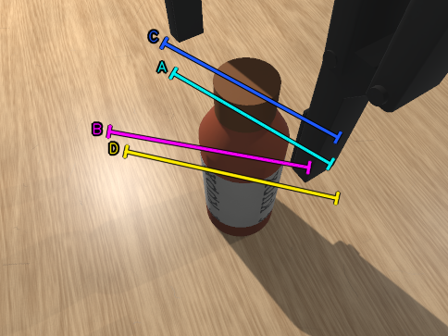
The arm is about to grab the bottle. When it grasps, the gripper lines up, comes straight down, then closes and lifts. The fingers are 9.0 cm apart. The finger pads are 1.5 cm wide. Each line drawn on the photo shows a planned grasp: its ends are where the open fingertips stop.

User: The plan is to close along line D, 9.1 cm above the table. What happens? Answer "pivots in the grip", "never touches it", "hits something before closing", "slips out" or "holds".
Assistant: never touches it
